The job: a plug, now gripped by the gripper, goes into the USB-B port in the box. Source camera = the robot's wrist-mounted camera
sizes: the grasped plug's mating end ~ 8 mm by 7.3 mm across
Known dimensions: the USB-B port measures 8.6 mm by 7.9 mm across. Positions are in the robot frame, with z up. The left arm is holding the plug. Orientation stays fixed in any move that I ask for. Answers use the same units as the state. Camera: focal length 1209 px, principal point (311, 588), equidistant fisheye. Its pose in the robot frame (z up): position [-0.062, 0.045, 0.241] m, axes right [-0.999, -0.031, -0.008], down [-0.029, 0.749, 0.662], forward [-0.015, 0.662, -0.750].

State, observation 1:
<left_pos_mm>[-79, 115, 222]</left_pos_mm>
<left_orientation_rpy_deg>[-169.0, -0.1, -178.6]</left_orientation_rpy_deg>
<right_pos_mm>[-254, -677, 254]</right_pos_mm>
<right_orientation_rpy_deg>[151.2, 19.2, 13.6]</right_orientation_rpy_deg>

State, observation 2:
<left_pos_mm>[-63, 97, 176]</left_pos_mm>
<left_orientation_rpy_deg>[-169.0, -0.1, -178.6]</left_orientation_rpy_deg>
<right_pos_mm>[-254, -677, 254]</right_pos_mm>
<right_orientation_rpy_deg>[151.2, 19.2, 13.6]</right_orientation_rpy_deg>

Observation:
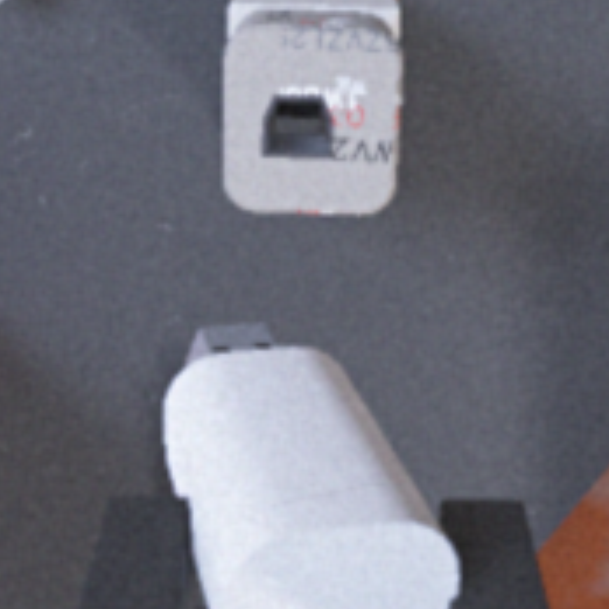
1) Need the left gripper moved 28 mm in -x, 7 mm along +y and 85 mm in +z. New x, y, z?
[-91, 104, 261]
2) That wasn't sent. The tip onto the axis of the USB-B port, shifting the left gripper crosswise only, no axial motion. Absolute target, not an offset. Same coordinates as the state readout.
[-68, 94, 176]
